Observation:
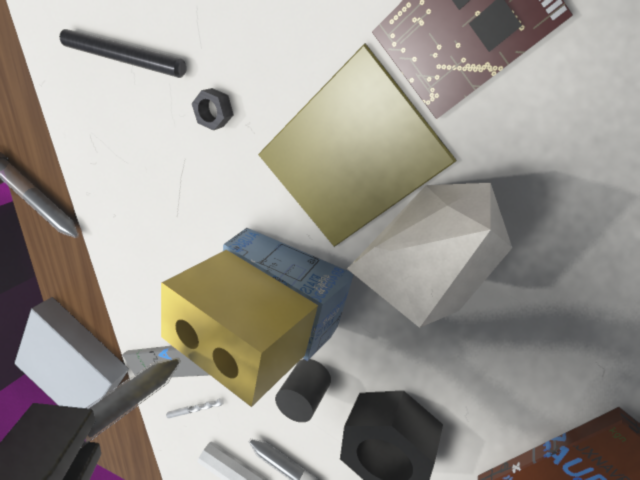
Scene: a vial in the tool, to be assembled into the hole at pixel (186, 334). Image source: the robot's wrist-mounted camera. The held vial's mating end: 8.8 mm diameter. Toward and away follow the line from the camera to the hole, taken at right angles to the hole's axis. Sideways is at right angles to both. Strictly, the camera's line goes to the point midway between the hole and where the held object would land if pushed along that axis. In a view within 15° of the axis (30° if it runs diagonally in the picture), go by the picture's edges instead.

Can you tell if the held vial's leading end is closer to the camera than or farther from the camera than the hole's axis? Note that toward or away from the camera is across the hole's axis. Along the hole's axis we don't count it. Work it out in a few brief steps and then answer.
Tip at [178, 360], hole at [186, 334]
Gap along the axis ≈ 3.4 mm
Pushed straight in, it lands at [186, 354]
Its miss has a component of 11.5 px farther from the camera
Scale that way ≈ 1.43 px/mm
Offset = 11.5 / 1.43 = 8.0 mm
=> farther
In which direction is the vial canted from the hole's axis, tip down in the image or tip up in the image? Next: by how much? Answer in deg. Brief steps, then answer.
Tip at [178, 360]
30 mm back along its center line: [99, 416]
If it were straight, that would be at [99, 416]
The difference has a component of 0.0 px up in the image
At about 3.33 px/mm, that's 0.0 / 3.33 = 0.0 mm
Its back end leans asin(0.0 / 30) = 0° that way
=> 0 degrees
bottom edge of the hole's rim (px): [196, 348]
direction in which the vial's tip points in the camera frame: [0.54, -0.35, 0.76]
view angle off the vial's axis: 64 degrees
